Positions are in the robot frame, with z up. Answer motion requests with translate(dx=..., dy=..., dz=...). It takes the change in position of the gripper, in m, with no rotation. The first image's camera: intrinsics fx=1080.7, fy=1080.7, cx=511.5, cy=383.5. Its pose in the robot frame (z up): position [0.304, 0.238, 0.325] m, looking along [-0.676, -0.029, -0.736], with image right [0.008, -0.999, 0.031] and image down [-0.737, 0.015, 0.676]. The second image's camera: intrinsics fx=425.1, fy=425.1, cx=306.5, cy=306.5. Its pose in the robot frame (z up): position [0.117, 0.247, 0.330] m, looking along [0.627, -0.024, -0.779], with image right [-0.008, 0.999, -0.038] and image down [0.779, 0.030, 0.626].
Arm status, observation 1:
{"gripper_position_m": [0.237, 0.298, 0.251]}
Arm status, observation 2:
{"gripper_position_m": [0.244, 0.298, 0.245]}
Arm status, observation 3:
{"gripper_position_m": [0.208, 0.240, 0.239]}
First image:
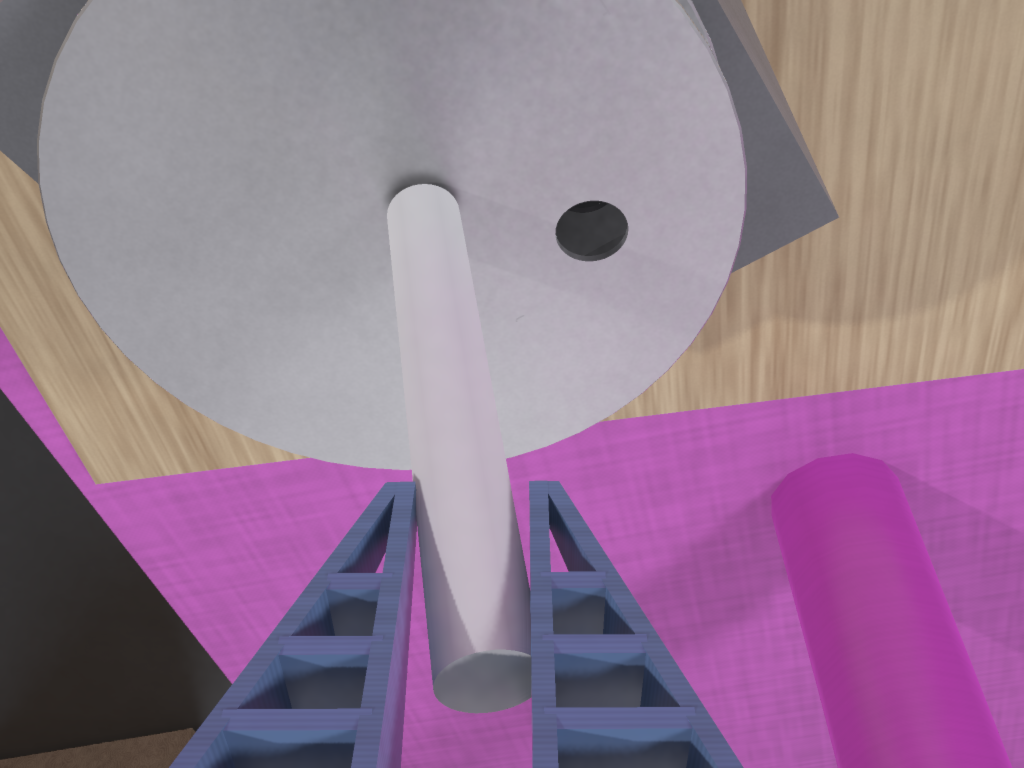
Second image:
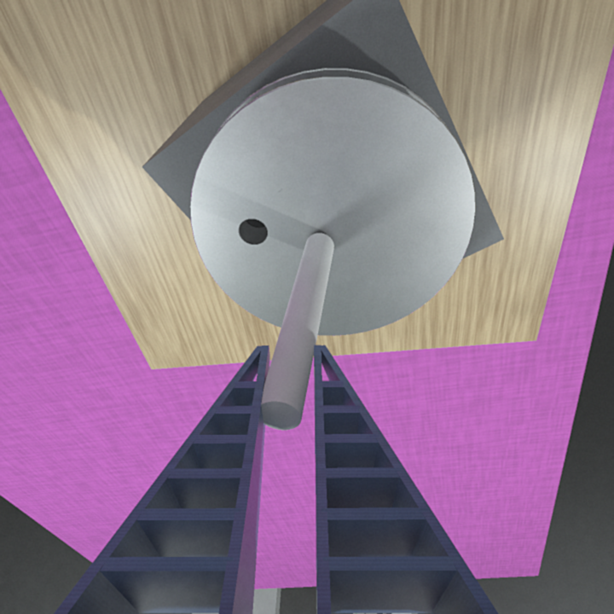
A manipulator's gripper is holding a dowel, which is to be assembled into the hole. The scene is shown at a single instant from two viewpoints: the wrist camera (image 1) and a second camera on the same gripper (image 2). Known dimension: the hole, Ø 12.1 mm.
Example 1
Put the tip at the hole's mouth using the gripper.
translate(dx=-0.005, dy=-0.027, dz=-0.002)
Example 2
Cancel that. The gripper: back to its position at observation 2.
translate(dx=0.036, dy=0.058, dz=0.006)
